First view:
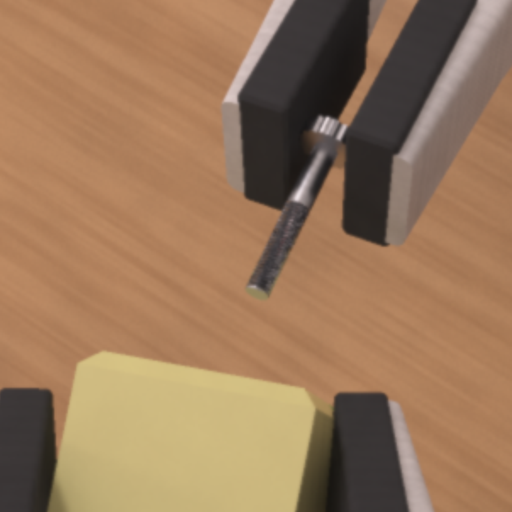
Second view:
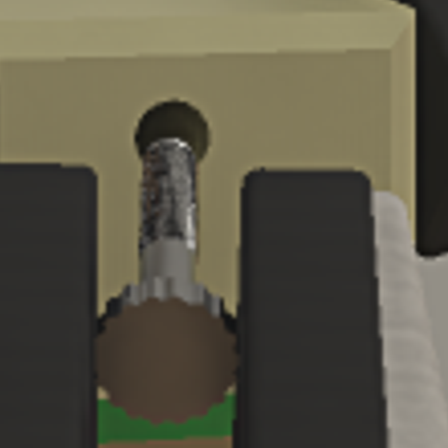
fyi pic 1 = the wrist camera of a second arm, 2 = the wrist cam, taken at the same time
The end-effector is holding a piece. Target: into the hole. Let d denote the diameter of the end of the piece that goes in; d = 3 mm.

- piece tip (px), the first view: [256, 293]
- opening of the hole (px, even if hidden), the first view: [223, 376]
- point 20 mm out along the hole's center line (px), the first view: [258, 200]
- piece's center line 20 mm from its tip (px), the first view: [327, 147]
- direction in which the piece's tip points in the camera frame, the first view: [-0.42, 0.87, -0.27]
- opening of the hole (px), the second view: [172, 138]
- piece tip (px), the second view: [169, 162]
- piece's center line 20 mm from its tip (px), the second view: [166, 344]
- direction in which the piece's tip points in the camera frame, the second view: [-0.01, -0.48, 0.88]
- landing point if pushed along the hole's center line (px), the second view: [139, 136]
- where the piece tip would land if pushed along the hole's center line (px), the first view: [239, 379]
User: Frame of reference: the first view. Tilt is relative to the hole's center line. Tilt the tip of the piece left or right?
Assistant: Right
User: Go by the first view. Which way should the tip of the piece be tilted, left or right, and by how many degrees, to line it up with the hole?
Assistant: Right, 14 degrees
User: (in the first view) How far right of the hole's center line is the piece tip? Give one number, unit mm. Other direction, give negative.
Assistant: +1.8
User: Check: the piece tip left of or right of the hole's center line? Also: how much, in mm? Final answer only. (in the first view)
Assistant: right, 1.8 mm
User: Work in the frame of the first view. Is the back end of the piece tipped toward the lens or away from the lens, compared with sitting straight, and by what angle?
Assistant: Away from the lens, 15°
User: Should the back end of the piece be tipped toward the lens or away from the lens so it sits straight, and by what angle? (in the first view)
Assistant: Toward the lens, 15°
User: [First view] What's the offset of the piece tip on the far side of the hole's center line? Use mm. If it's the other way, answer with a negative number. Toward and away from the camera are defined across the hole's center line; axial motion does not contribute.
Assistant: -0.6
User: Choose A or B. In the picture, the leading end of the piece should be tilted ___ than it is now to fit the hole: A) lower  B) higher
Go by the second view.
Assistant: A
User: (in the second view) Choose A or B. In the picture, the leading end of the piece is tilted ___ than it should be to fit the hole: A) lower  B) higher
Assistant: B
